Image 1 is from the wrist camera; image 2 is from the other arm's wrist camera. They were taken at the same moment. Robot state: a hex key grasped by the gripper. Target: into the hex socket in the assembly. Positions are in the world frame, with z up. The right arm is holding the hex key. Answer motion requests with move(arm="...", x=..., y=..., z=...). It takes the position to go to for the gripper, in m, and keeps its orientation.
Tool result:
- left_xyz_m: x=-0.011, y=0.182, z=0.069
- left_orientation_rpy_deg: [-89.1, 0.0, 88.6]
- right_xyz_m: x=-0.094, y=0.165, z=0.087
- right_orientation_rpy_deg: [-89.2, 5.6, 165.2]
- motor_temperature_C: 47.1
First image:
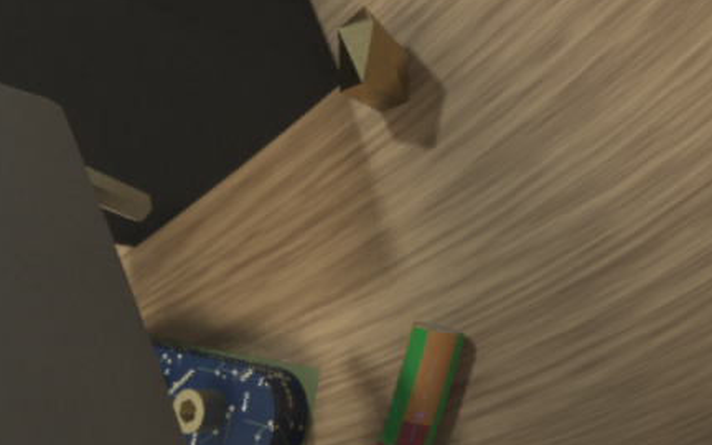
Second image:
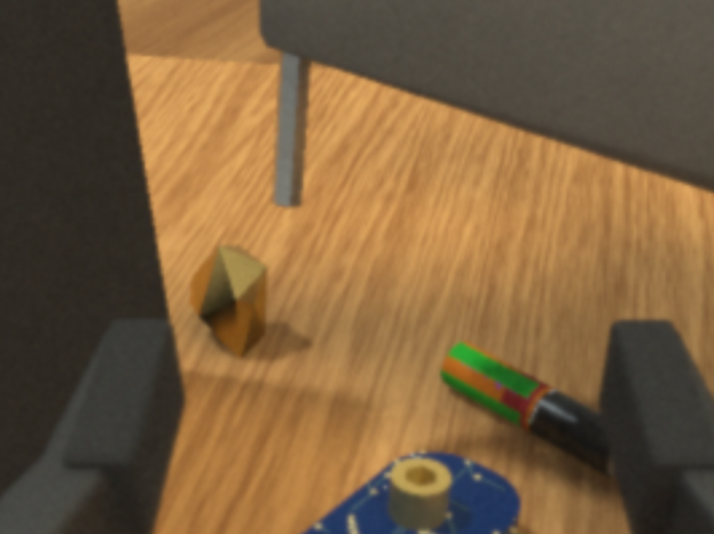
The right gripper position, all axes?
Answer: x=-0.094, y=0.165, z=0.087
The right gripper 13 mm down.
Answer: move(arm="right", x=-0.094, y=0.165, z=0.074)
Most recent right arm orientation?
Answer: [-89.2, 5.6, 165.2]
